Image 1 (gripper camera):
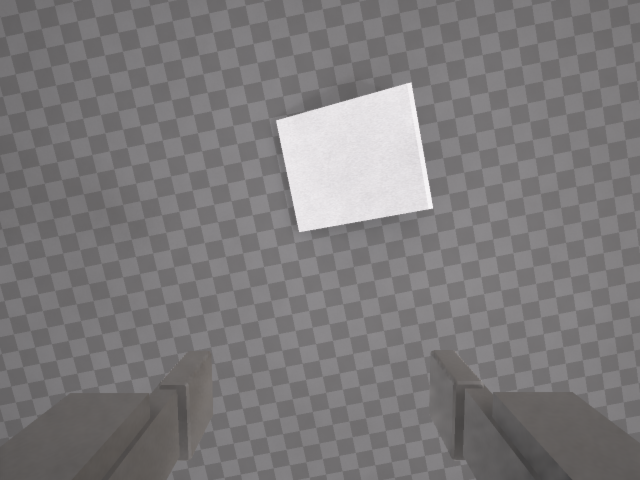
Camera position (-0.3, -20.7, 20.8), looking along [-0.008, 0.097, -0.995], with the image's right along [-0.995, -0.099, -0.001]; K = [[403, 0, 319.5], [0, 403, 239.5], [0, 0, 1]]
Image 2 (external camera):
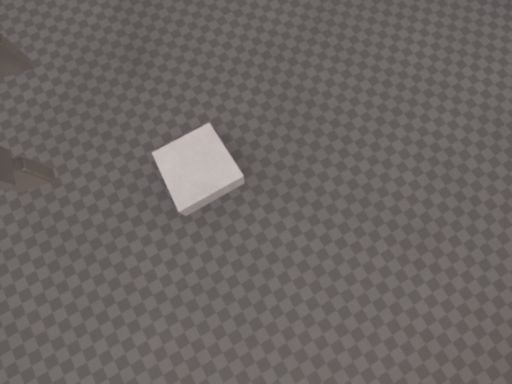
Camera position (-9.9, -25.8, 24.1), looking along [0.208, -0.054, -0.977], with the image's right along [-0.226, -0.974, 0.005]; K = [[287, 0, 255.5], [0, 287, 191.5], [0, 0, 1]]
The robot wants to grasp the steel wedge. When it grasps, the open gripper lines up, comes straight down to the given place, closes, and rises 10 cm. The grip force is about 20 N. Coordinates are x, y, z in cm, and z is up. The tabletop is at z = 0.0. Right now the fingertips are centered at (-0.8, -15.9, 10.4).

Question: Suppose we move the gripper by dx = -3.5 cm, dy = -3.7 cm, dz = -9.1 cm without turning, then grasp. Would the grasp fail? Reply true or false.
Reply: true
